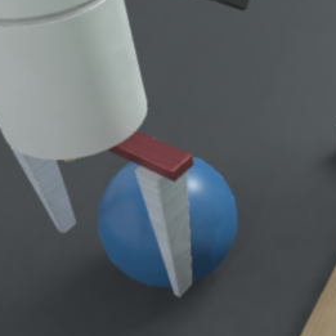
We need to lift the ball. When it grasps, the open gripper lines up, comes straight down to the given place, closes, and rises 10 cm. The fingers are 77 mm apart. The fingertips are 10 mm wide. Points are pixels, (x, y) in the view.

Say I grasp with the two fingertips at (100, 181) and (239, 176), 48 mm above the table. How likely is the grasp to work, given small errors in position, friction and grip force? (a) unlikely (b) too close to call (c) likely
b
